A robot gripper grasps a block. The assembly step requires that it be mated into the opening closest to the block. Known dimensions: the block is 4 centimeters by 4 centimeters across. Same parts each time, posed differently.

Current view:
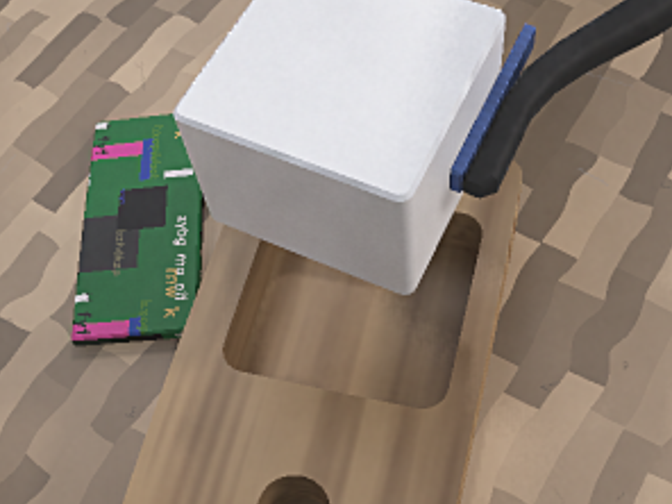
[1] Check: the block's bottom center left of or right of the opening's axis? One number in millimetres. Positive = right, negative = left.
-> 3
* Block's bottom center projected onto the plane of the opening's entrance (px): [365, 258]

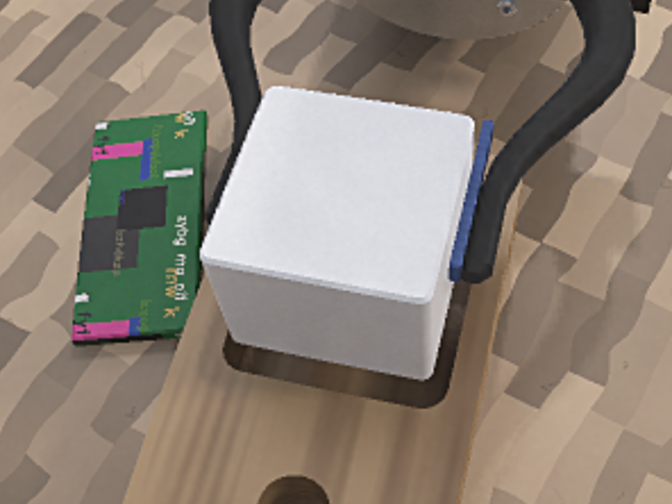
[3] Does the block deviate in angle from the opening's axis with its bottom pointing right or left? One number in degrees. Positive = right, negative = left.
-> 0
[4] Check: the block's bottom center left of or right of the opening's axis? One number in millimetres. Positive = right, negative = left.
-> 0
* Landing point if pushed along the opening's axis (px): [355, 289]
